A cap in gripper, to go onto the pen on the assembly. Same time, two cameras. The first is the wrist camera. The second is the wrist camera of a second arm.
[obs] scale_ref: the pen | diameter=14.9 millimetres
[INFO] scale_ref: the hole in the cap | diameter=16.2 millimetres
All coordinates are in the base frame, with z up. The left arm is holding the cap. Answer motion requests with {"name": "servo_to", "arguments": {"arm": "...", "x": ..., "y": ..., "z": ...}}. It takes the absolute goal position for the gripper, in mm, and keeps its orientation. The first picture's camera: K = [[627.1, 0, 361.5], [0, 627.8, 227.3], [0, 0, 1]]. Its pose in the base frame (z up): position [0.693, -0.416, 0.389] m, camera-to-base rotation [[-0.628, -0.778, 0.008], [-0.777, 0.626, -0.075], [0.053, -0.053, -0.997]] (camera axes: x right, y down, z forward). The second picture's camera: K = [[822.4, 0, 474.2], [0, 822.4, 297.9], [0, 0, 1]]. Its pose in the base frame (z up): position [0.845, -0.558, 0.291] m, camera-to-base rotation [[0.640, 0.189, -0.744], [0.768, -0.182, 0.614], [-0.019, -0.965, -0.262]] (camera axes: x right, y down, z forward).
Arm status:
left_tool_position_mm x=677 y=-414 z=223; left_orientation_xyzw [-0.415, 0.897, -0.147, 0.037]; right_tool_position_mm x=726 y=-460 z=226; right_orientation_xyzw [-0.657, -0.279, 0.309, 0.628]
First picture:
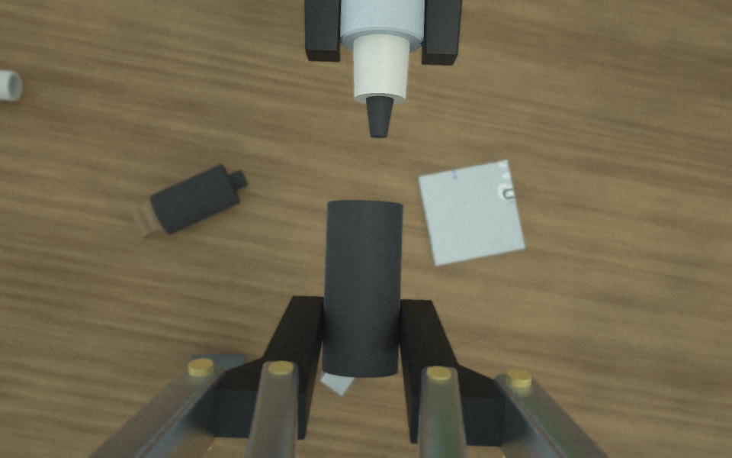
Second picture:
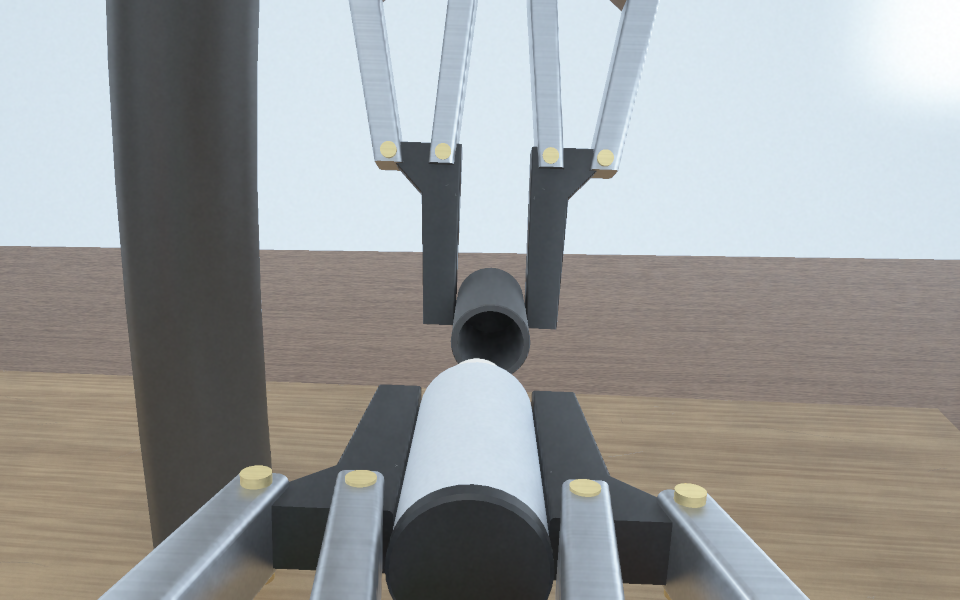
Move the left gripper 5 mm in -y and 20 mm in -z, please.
{"name": "servo_to", "arguments": {"arm": "left", "x": 677, "y": -419, "z": 203}}
